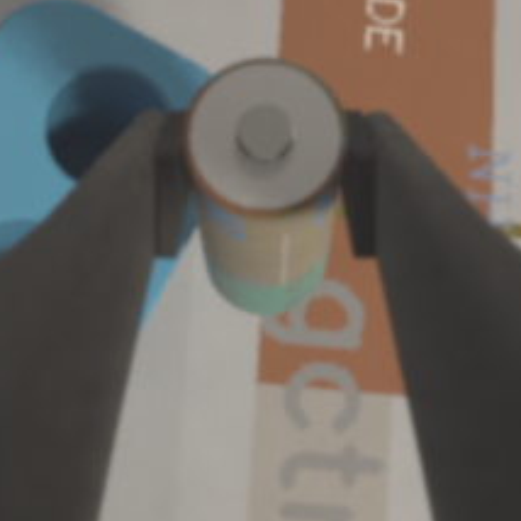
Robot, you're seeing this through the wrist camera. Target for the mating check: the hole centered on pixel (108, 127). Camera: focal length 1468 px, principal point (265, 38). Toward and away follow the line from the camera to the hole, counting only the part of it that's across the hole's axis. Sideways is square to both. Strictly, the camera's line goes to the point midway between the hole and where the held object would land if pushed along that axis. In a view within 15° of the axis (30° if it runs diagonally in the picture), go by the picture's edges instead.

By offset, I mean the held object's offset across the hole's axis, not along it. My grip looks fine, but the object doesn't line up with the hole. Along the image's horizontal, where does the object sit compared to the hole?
To the right of it.

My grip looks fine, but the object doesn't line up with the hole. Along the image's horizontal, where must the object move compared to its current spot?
To the left of it.

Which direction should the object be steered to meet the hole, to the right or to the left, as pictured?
It should be steered to the left.

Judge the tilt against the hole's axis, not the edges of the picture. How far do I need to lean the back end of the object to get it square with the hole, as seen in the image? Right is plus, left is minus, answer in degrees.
10°

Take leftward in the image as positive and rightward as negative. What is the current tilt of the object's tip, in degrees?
-10°

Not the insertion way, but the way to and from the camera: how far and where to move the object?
5.7 mm farther from the camera

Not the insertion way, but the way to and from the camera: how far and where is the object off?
5.7 mm too close to the camera

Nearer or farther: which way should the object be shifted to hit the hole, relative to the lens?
Farther
